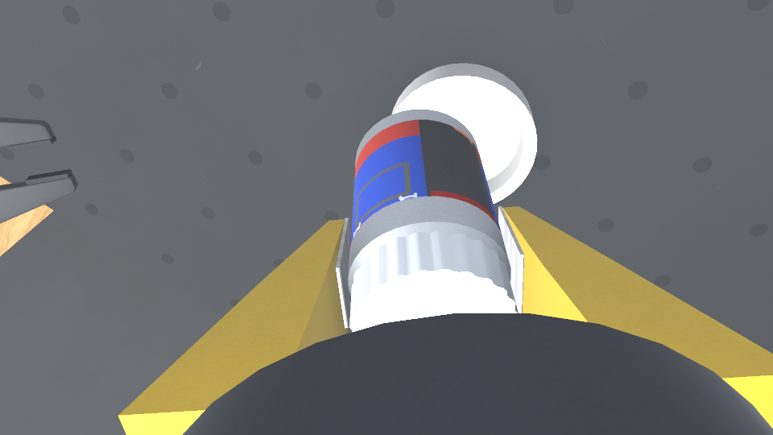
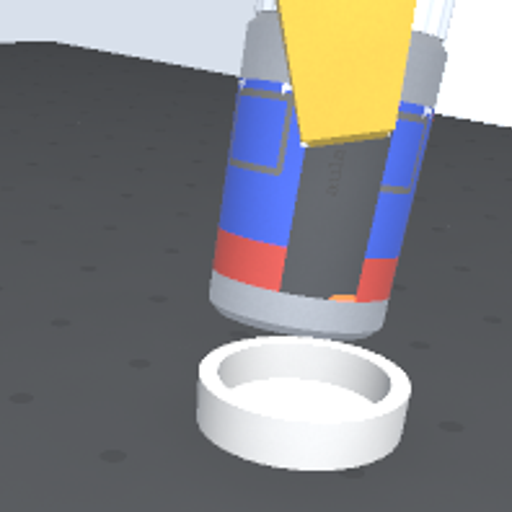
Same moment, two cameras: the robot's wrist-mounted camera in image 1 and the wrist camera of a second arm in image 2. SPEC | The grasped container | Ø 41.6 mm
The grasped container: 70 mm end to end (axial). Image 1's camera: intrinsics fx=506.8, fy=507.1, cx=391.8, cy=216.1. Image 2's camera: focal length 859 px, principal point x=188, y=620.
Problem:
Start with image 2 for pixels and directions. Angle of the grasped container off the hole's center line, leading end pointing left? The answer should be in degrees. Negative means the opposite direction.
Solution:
4
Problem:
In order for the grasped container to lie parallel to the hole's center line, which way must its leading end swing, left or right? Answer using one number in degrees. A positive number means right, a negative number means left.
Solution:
4
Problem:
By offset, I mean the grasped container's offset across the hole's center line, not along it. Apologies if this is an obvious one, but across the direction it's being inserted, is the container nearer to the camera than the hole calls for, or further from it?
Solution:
nearer
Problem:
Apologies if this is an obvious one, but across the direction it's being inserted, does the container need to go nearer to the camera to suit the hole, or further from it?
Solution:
further
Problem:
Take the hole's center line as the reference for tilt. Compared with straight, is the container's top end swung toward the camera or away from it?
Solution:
The top end is swung away from the camera.
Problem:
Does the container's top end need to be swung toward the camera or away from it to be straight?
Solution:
The top end needs to be swung toward the camera.
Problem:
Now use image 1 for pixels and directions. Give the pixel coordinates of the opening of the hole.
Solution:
x=459, y=148
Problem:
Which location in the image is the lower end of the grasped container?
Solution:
x=416, y=161
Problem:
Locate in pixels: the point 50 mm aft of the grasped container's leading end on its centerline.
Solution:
x=427, y=267
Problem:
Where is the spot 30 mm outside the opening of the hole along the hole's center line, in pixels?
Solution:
x=458, y=192
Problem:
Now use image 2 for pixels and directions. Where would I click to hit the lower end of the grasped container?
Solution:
x=293, y=318
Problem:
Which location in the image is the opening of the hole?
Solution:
x=304, y=375
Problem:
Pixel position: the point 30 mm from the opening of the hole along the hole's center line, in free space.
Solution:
x=319, y=257
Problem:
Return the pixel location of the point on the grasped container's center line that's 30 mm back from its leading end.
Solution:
x=320, y=178
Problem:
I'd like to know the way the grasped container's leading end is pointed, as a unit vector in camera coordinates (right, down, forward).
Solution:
[-0.13, 0.85, 0.51]
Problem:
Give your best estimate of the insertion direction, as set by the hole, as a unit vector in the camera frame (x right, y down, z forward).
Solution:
[-0.04, 0.78, 0.63]
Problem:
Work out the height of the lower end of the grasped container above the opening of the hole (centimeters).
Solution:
1.98 cm
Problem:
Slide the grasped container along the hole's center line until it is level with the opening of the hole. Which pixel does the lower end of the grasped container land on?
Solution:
x=284, y=396
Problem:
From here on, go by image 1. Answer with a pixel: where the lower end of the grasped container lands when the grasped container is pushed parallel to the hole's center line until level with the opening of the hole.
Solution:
x=421, y=135
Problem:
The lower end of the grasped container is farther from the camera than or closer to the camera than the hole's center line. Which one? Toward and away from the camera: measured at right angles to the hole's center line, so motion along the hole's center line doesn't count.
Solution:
Closer
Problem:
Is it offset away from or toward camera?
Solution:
Toward
